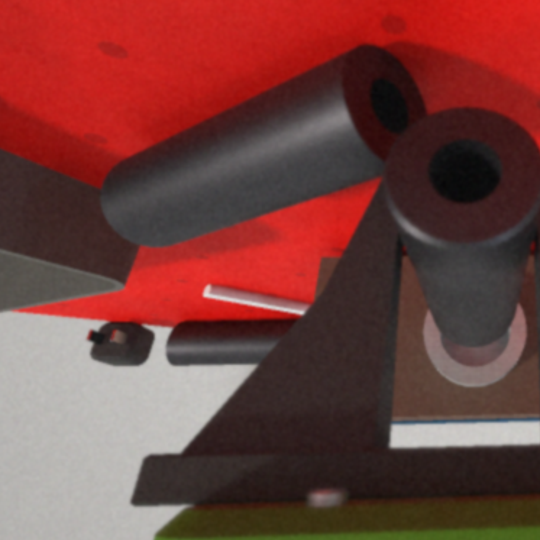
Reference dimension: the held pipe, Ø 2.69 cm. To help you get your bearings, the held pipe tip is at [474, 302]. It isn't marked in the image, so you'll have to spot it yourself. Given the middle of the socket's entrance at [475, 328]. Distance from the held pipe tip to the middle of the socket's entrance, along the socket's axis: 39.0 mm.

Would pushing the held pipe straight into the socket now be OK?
Yes. It's lined up and straight, so push it straight in.
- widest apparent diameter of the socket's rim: 74 px
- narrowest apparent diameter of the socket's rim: 71 px
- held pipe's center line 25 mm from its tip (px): [472, 278]
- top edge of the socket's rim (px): [476, 293]
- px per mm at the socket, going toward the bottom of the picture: 2.7
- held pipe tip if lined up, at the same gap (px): [474, 302]
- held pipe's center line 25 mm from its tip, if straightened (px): [473, 278]
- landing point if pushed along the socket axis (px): [475, 328]
